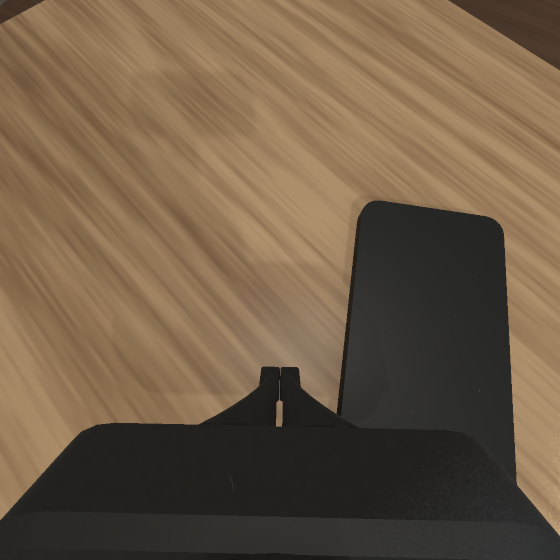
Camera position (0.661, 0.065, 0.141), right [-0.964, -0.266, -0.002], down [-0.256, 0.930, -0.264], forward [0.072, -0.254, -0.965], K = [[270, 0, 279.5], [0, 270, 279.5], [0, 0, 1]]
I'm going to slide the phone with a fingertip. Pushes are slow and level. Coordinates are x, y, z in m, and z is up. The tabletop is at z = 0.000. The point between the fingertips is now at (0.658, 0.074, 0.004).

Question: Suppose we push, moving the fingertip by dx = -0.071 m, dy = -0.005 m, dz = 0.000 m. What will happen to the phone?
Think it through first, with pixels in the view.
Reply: The push goes from (280, 374) to (430, 407).
In the view, it goes mostly right.
The center of mass is at (423, 355).
The push's line passes below the center of mass.
Pushing right, below the center of mass, turns it counterclockwise.
Answer: It slides, and turns counterclockwise by about 30° (seen from above).
